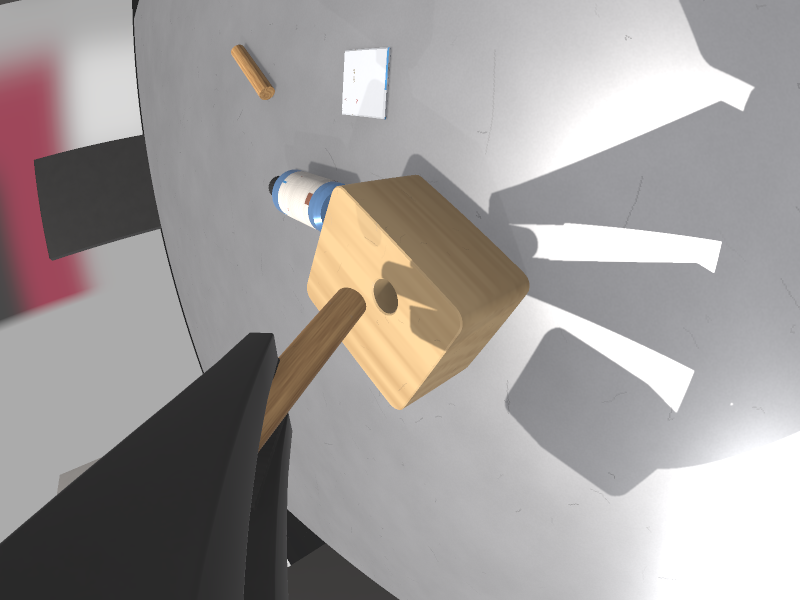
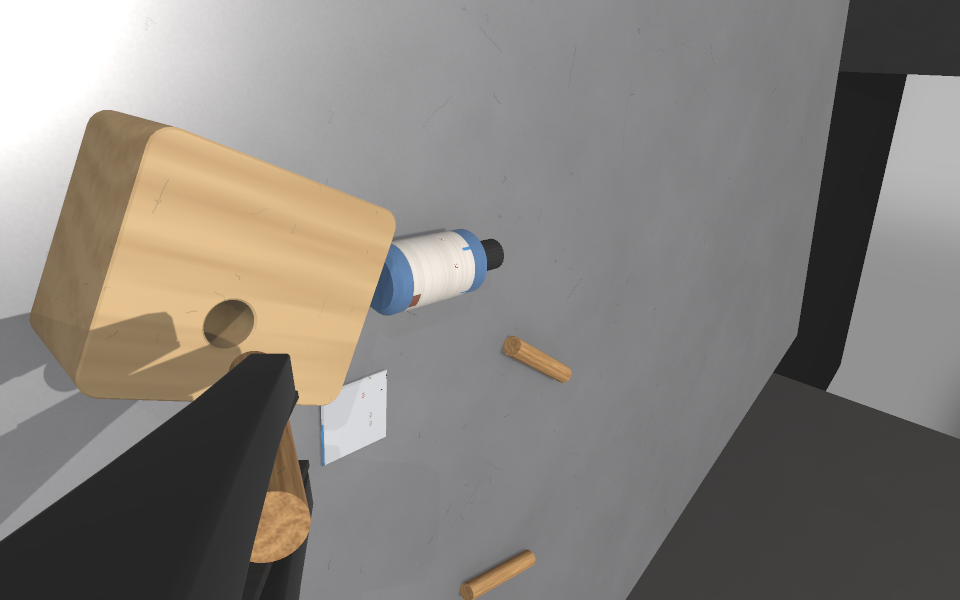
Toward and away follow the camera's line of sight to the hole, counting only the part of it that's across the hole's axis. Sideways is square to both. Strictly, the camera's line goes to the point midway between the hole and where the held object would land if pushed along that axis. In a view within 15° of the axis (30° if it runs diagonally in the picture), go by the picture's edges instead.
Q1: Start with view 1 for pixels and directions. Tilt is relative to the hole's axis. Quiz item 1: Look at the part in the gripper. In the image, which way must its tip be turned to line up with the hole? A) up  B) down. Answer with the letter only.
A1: B

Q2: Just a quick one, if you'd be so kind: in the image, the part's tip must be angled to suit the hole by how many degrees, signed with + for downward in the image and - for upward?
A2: +21°

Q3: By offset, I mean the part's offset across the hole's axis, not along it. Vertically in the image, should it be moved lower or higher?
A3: Lower

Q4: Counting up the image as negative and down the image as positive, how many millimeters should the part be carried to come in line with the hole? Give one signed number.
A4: +1.9 mm

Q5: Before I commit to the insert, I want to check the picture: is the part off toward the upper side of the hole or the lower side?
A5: It's off toward the upper side in the picture.

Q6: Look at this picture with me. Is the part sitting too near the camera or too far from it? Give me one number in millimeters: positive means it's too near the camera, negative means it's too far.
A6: +4.4 mm

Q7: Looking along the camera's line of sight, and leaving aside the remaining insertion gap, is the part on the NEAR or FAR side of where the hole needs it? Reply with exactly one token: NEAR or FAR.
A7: NEAR

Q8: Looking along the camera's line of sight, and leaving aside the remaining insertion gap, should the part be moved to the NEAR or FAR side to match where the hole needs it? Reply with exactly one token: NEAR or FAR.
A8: FAR

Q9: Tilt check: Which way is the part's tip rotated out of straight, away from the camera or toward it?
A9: The tip is rotated 15° away from the camera.

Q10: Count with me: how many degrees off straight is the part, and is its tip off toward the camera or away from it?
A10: 15 degrees, away from the camera.

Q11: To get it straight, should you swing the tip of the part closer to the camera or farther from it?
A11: closer
